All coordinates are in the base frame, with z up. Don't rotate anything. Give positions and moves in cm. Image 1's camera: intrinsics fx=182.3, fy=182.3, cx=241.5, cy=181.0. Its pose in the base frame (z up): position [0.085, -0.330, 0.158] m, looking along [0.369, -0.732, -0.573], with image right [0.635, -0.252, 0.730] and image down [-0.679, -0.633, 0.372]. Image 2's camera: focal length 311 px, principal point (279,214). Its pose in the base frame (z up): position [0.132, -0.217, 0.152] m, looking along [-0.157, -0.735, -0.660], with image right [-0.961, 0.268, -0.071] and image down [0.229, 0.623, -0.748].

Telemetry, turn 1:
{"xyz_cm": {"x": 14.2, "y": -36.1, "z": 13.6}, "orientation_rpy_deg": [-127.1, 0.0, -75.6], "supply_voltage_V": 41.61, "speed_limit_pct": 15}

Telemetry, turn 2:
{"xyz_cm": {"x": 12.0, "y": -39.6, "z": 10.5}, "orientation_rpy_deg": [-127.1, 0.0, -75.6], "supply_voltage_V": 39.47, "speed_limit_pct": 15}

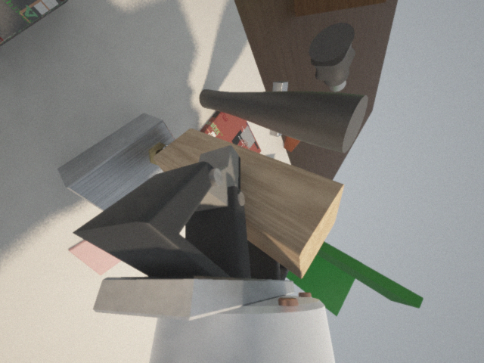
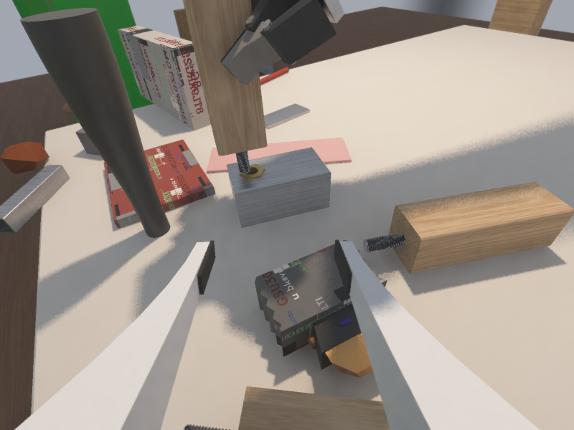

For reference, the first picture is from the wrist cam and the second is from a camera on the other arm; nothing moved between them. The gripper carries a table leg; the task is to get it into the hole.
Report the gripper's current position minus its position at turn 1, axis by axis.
{"x": -2.2, "y": -3.5, "z": -3.1}
